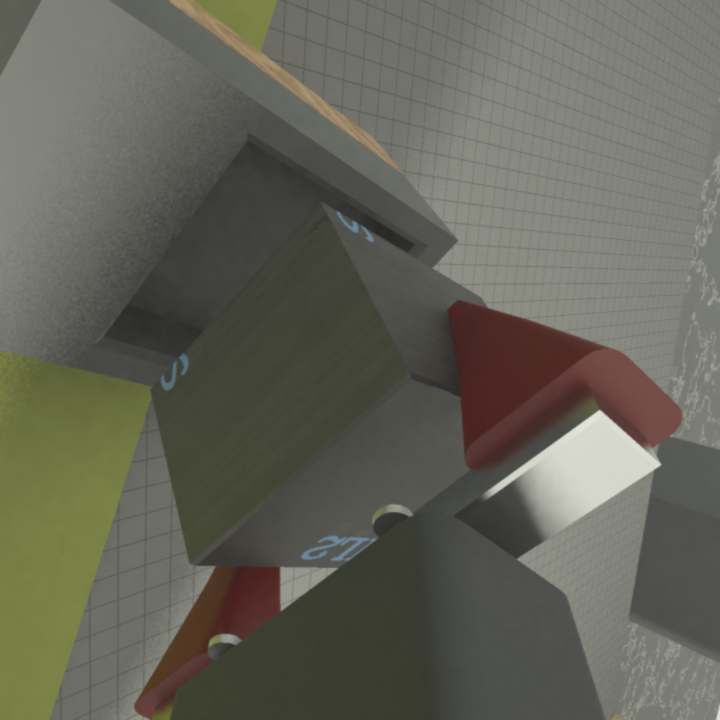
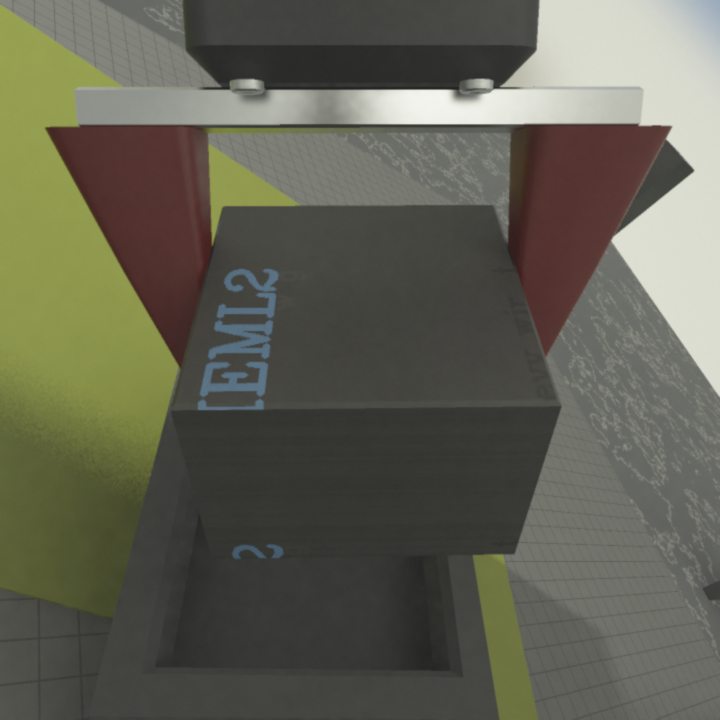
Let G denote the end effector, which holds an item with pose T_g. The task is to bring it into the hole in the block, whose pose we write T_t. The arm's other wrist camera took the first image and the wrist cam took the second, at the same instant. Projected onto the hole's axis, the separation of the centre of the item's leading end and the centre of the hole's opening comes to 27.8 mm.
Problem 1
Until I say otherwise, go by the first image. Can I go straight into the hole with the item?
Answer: No. Swing the item's tail end 4 degrees right and 2 degrees toward the camera, pivoting on its leading end. Move the item 5.8 mm left and 8.3 mm away from the camera. Then push it straight in.
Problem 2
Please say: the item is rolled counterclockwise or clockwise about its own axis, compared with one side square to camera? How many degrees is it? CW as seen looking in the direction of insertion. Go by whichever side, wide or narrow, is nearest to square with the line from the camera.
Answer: counterclockwise, 31 degrees
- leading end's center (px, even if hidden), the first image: [324, 338]
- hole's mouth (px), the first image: [271, 292]
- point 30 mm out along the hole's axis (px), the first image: [316, 378]
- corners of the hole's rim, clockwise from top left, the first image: [250, 145], [418, 249], [286, 393], [104, 342]
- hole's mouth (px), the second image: [310, 534]
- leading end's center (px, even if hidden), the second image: [360, 441]
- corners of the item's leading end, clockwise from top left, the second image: [247, 357], [468, 355], [509, 552], [216, 557]
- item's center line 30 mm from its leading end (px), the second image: [362, 329]
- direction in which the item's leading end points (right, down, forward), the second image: [-0.01, 0.73, 0.68]
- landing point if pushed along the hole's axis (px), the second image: [350, 519]
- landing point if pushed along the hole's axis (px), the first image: [281, 259]
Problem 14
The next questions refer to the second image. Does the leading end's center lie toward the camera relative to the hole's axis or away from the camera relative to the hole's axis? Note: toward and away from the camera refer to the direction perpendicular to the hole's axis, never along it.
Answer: away
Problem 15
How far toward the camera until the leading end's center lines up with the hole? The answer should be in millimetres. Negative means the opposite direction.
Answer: 5.0
